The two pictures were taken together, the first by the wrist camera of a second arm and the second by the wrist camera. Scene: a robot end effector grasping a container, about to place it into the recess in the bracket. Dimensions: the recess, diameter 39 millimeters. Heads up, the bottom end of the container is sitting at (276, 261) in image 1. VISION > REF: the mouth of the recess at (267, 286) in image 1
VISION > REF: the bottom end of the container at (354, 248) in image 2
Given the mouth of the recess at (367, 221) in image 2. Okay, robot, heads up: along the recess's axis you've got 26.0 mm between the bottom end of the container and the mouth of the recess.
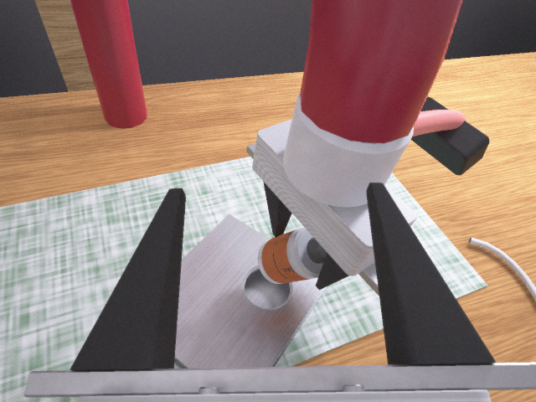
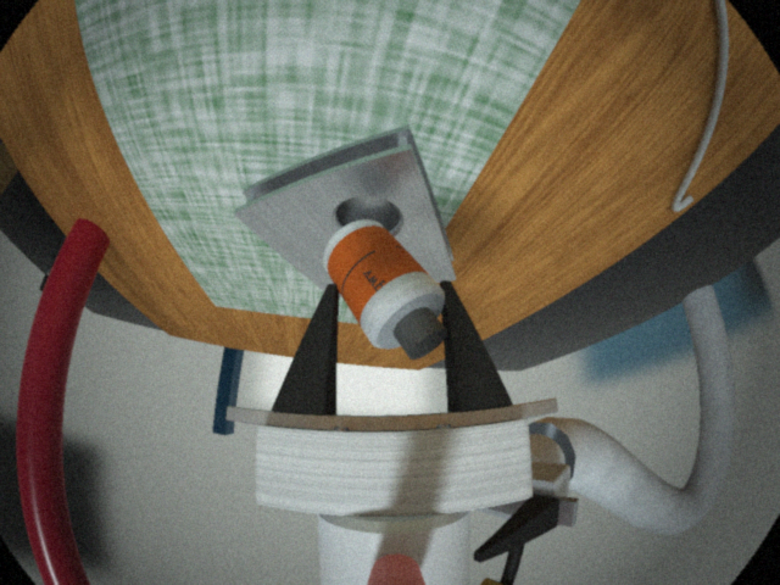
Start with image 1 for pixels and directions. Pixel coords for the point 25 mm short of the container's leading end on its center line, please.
(294, 256)
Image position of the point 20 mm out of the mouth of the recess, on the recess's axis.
(269, 274)
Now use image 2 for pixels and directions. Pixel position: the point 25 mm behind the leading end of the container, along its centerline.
(378, 279)
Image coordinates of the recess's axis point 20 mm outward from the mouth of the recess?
(365, 248)
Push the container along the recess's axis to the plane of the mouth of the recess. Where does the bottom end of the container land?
(358, 211)
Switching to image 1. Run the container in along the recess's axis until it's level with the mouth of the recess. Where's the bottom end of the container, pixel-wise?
(272, 277)
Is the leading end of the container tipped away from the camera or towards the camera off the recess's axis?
away
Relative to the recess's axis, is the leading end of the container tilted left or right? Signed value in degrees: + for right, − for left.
-30
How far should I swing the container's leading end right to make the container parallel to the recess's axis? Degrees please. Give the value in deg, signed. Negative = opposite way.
+30
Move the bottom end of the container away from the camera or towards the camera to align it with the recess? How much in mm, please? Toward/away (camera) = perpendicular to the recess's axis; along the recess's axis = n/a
9.4 mm towards
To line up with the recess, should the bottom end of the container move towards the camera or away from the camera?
towards
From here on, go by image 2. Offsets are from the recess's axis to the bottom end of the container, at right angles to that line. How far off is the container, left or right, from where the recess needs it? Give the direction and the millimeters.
5.7 mm left
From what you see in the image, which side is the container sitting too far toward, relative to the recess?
The left
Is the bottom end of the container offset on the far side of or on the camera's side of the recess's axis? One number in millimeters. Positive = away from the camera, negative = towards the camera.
-8.1
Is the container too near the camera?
Yes
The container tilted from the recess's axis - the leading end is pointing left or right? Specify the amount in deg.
30 degrees left
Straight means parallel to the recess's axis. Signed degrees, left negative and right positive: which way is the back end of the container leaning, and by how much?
+30°
